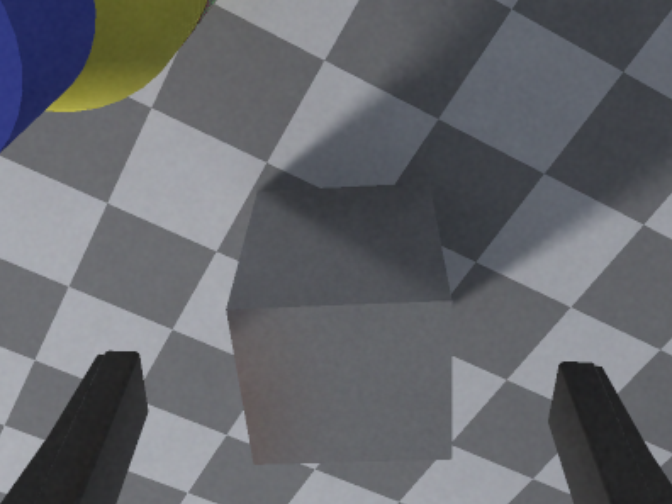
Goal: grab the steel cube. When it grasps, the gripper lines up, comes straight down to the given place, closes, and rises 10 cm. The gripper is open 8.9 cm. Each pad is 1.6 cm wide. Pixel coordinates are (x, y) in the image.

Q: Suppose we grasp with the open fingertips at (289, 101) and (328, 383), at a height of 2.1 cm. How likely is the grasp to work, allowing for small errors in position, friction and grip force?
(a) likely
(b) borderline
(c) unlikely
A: a
